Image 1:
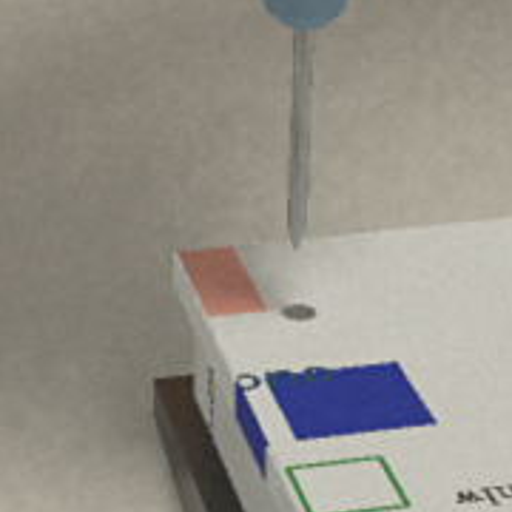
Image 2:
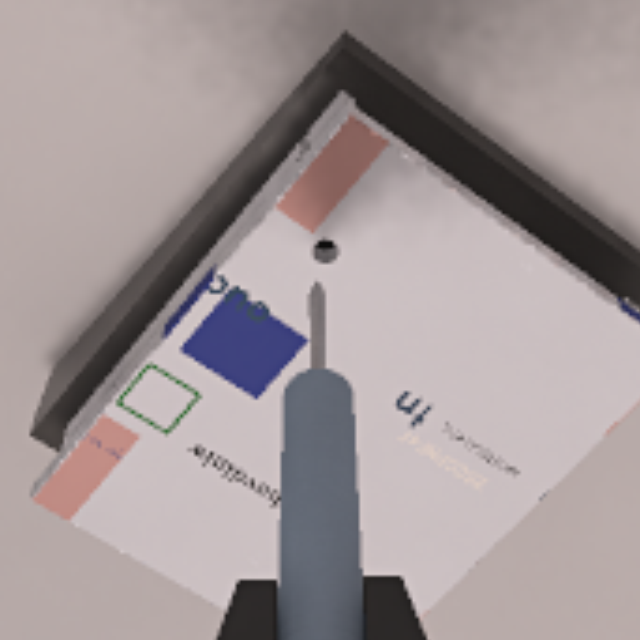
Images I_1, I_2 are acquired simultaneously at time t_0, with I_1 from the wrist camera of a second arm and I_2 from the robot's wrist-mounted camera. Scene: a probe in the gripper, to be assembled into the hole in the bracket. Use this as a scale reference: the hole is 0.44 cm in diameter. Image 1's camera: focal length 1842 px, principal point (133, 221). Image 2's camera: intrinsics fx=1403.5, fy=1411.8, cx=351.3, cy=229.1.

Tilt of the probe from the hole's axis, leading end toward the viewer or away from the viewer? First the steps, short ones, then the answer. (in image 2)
If it were straight, the probe would be seen about 28° from end-on
It's seen about 30° from end-on
Its rear end leans 30 - 28 = 2° away from the viewer, so its leading end points toward the viewer
Answer: toward
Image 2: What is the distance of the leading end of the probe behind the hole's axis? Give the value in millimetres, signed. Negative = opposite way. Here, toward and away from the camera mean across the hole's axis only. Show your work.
Image 2: leading end at (317, 281), hole at (325, 251)
Image 1: leading end at (296, 250), hole at (299, 312)
Let g be the gap along the axis, d the offset away from image 2's camera, and s the offset to the right in image 2
s ≈ -1.4 mm
In image 2 it looks 4.6 mm out along the axis: 0.46 g + 0.89 d + 0.01 s = 4.6
In image 1 it looks 7.5 mm out along the axis: 0.89 g - 0.27 d + 0.37 s = 7.5
Solving: g = 9.1 mm, d = 0.5 mm
Answer: 0.5
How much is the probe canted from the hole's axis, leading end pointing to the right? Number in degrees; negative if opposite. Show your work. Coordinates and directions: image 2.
Leading end at (317, 281)
50 mm back along its center line: (319, 484)
If it were straight, that would be at (321, 474)
The difference has a component of 2.1 px to the left
At about 8.03 px/mm, that's 2.1 / 8.03 = 0.3 mm
Its rear end leans asin(0.3 / 50) = 0° that way
Answer: 0
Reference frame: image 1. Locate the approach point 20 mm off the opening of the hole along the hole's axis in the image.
(301, 164)
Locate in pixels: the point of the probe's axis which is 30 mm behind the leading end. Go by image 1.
(304, 16)
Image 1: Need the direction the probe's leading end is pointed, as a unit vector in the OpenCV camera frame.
[0.01, 0.90, 0.44]
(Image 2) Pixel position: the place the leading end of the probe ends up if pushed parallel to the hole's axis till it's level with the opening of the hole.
(316, 254)
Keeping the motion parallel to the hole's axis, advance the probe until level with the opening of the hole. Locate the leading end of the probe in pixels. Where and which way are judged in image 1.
(295, 317)
